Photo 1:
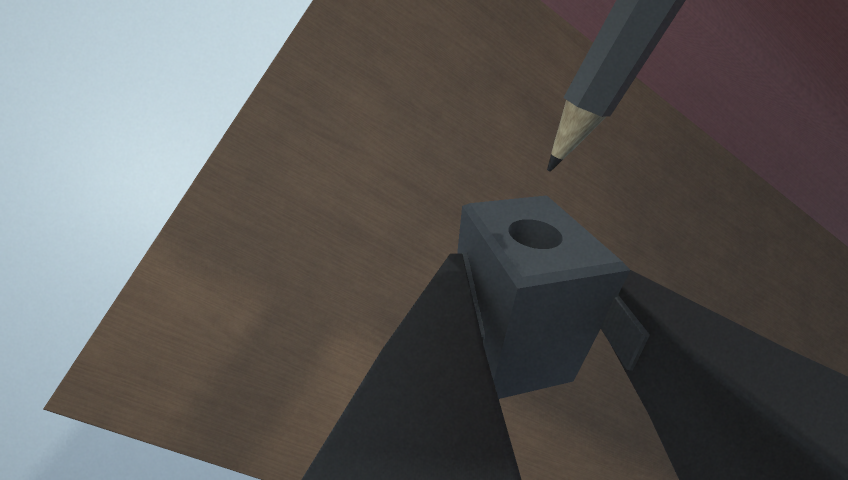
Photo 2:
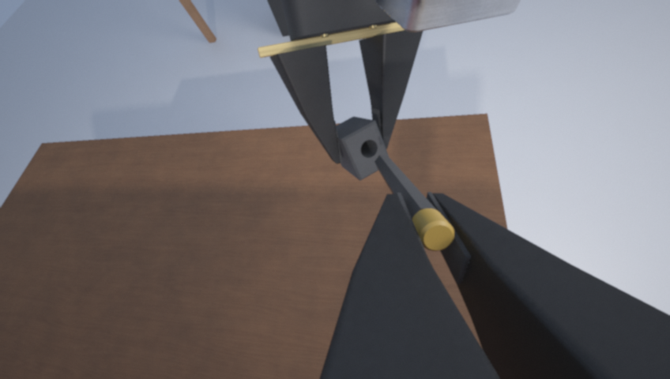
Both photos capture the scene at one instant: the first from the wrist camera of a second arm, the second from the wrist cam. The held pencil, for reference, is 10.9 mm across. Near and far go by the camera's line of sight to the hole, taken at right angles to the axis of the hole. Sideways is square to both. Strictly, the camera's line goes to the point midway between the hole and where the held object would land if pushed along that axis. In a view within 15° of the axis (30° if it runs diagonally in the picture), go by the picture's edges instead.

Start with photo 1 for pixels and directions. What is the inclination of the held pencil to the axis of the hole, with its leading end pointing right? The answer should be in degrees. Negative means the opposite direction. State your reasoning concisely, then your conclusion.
Leading end at (548, 170)
30 mm back along its center line: (630, 34)
If it were straight, that would be at (586, 25)
The difference has a component of 45.8 px right
At about 5.67 px/mm, that's 45.8 / 5.67 = 8.1 mm
Its back end leans asin(8.1 / 30) = 16° that way, so its leading end points left
So: -16
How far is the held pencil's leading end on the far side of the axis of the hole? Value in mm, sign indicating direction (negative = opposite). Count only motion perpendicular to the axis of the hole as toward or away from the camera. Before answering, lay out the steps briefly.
Photo 1: leading end at (548, 170), hole at (535, 233)
Photo 2: leading end at (378, 156), hole at (369, 148)
Let g be the gap along the axis, d the offset away from photo 1's camera, and s the offset to the right in photo 1
s ≈ -0.6 mm
In photo 1 it looks 15.8 mm out along the axis: 0.85 g + 0.53 d = 15.8
In photo 2 it looks 2.4 mm across the axis (down is positive): 0.97 d + 0.24 s = 2.4
Solving: g = 17.0 mm, d = 2.6 mm
So: 2.6
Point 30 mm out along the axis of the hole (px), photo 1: (565, 119)
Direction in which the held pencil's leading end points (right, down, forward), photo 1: [-0.29, 0.75, 0.60]
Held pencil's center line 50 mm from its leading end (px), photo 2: (393, 177)
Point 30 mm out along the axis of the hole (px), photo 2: (387, 156)
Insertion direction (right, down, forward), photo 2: [-0.28, -0.32, 0.90]
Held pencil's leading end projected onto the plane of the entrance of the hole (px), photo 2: (369, 152)
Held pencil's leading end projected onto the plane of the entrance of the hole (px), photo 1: (533, 227)
